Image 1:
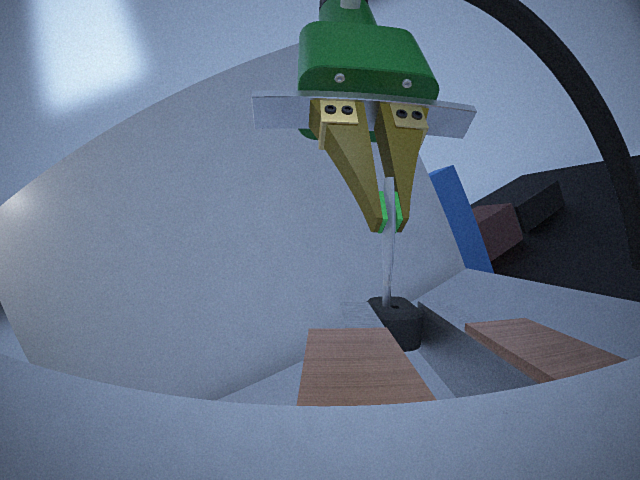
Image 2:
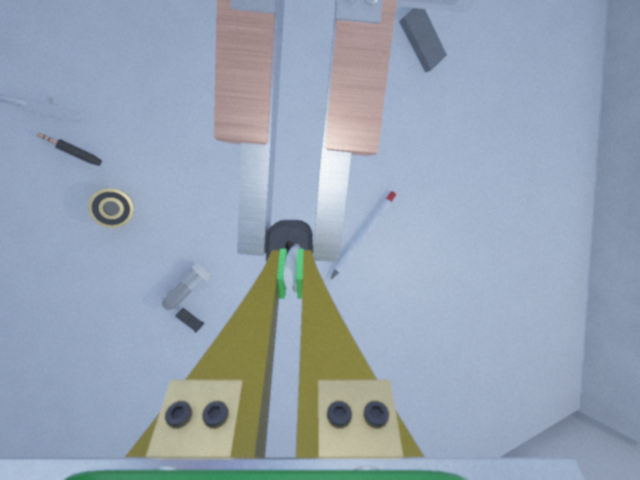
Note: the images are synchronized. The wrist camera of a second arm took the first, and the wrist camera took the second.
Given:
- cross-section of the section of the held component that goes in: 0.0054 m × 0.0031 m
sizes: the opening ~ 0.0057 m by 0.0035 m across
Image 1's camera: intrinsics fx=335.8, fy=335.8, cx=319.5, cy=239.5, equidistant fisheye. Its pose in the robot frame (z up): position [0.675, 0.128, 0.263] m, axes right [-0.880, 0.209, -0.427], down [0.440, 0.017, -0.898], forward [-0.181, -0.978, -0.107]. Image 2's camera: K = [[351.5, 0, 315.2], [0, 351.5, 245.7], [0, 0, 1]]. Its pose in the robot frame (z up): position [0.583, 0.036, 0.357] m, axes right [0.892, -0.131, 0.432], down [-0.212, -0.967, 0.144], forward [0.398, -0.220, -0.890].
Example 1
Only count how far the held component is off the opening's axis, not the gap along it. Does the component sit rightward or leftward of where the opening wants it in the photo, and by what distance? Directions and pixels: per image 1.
Leftward, 3.8 mm
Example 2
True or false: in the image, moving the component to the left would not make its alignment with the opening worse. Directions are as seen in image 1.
False
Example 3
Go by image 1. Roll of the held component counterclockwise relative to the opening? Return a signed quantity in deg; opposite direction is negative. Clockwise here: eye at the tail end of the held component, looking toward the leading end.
+7
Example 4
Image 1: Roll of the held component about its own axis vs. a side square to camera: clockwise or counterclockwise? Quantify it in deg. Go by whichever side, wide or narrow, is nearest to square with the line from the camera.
Unclear from this view: probably between 6 degrees counterclockwise and 43 degrees counterclockwise. I'd look again from closer, or from another side.
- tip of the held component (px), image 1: (386, 306)
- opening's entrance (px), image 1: (395, 306)
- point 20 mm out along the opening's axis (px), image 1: (397, 259)
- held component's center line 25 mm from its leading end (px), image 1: (388, 246)
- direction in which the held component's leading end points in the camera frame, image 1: [0.00, 1.00, 0.08]
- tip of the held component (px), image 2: (297, 249)
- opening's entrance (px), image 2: (289, 246)
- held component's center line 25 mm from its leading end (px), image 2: (293, 260)
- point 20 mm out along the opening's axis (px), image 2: (285, 255)
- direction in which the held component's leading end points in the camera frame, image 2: [0.00, -0.16, 0.99]
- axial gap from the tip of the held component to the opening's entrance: 0.1 mm
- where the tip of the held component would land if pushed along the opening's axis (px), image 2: (297, 249)
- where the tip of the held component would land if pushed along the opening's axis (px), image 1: (386, 306)
